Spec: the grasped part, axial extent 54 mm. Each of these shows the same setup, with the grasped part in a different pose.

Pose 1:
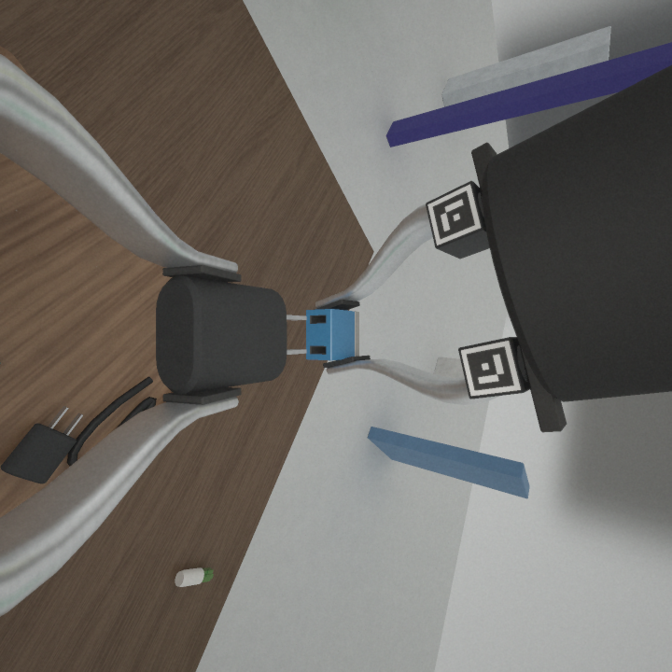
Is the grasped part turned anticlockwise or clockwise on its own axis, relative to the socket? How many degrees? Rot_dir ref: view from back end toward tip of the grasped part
0°

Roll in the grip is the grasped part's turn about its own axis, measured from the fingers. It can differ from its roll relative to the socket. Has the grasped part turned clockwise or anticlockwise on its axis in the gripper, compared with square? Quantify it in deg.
0°

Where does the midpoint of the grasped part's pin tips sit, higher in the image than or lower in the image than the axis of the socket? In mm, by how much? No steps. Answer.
0.0 mm

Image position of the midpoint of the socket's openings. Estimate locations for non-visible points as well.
[317, 334]

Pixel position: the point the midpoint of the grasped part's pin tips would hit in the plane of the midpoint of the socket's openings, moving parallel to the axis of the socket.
[317, 334]

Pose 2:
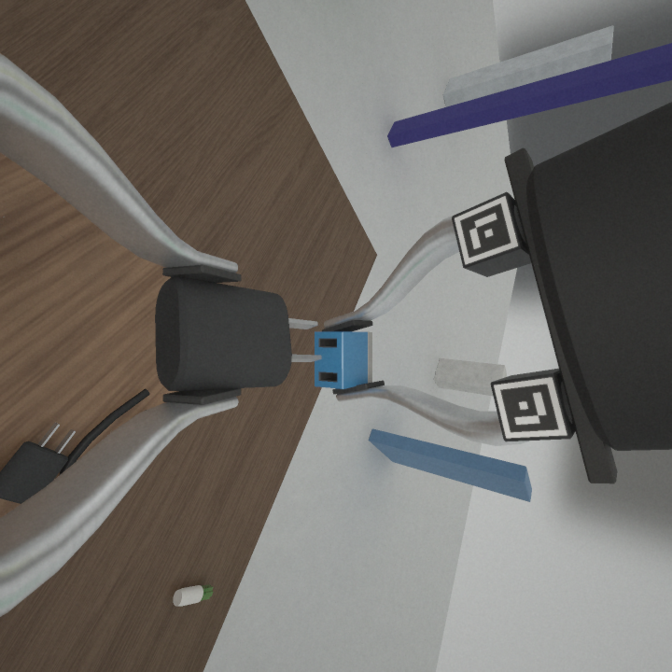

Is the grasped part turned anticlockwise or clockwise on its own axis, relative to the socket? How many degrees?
Anticlockwise, 13°

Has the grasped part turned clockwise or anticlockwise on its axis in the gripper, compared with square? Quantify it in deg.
Anticlockwise, 13°

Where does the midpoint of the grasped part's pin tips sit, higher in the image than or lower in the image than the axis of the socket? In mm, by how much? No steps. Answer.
Higher, 7.0 mm

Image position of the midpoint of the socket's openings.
[327, 359]

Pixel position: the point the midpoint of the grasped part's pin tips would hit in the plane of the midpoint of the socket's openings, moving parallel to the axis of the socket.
[318, 341]

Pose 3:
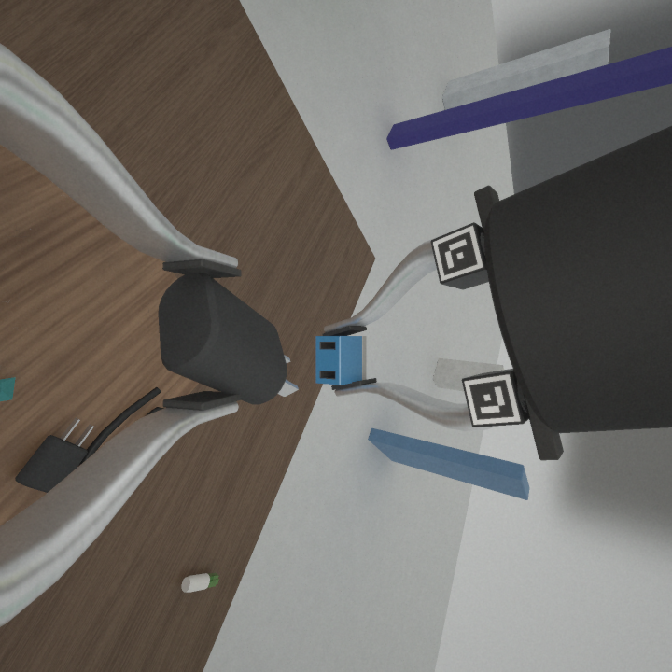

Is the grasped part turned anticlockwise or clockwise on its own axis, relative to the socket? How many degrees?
Anticlockwise, 32°

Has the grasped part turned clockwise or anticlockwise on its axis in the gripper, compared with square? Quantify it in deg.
Anticlockwise, 30°

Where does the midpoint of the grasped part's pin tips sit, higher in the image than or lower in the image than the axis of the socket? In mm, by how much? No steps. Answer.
Lower, 4.9 mm

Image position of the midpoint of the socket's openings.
[327, 360]

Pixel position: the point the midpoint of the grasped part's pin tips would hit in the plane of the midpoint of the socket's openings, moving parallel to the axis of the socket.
[322, 372]

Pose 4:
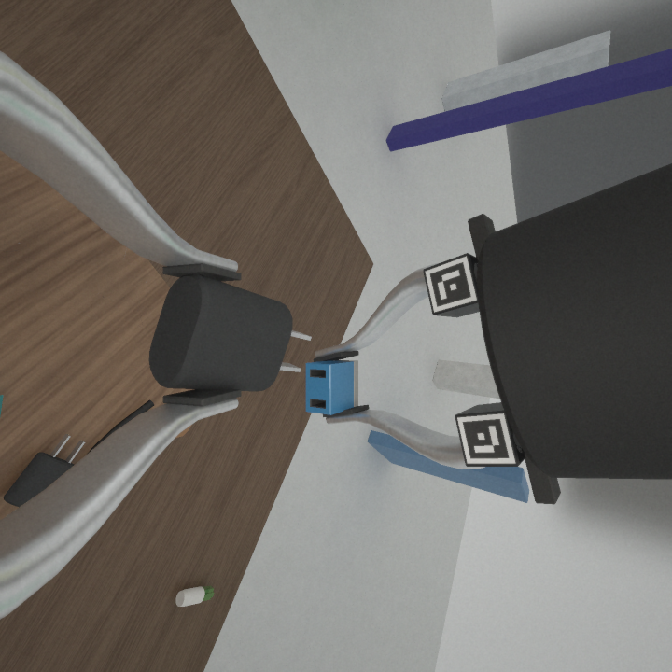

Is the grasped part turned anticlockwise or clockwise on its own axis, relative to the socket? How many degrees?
Clockwise, 16°

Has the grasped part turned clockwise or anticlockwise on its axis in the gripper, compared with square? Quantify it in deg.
Clockwise, 16°

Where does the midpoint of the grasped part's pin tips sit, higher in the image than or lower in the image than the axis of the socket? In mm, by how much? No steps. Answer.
Higher, 15.4 mm

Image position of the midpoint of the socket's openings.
[317, 388]

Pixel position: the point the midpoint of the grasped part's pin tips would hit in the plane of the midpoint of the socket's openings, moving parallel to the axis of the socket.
[321, 350]

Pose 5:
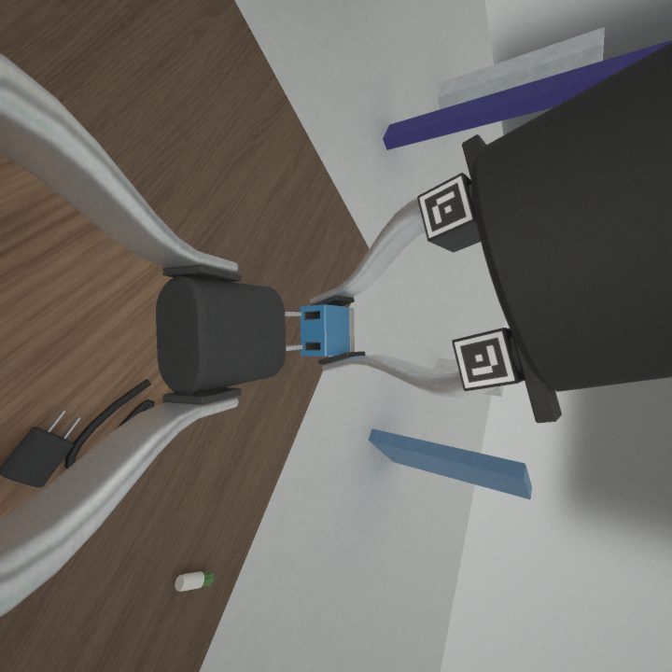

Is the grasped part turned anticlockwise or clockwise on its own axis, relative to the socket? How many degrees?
Clockwise, 1°

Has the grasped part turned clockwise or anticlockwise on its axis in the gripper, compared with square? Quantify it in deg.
0°

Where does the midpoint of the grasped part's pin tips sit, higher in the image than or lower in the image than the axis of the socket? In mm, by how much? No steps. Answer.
0.0 mm

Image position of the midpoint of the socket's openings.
[312, 330]

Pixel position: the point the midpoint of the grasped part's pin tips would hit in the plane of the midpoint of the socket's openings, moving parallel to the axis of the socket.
[311, 330]

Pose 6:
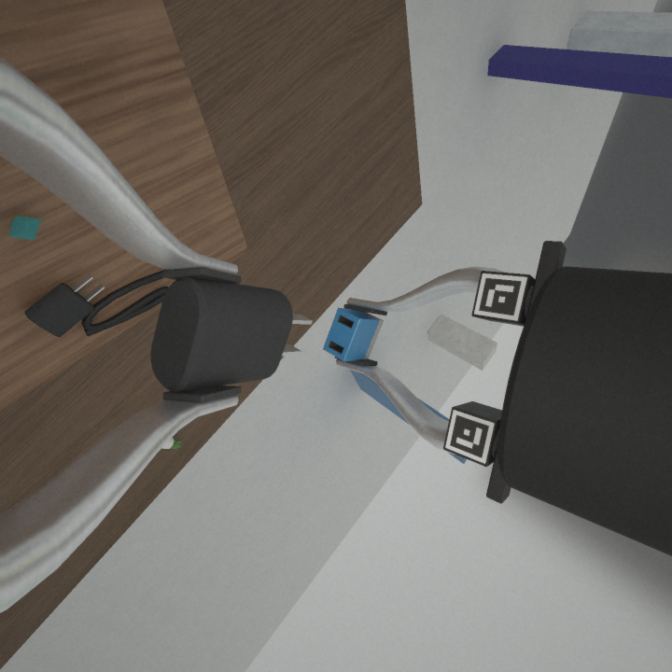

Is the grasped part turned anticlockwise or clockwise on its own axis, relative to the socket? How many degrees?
0°

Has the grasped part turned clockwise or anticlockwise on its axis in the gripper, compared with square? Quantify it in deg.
Clockwise, 24°

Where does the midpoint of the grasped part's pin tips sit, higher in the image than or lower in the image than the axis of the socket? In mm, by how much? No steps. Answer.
Lower, 0.1 mm

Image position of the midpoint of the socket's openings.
[340, 334]

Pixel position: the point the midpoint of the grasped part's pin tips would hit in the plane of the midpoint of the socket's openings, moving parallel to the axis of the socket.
[340, 334]

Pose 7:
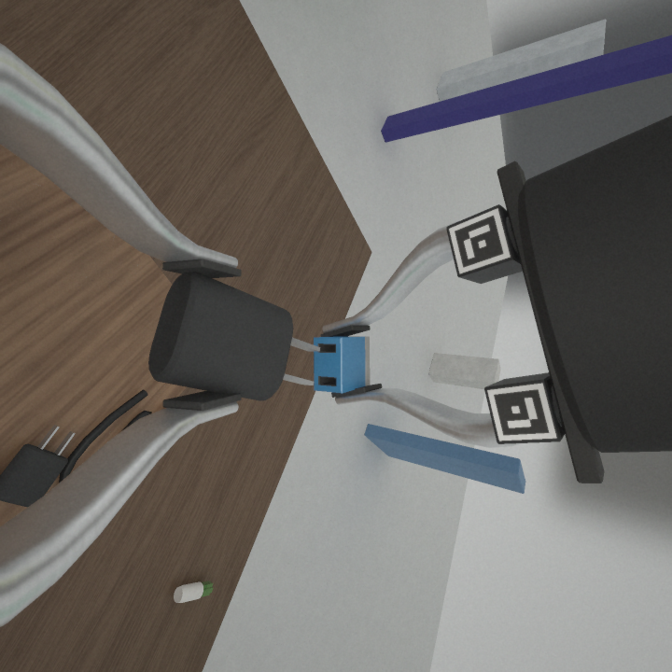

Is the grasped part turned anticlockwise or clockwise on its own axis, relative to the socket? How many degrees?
0°

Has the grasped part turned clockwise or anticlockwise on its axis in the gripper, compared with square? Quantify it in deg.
Anticlockwise, 2°

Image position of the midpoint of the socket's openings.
[326, 364]

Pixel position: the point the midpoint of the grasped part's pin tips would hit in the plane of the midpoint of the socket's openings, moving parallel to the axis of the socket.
[322, 364]
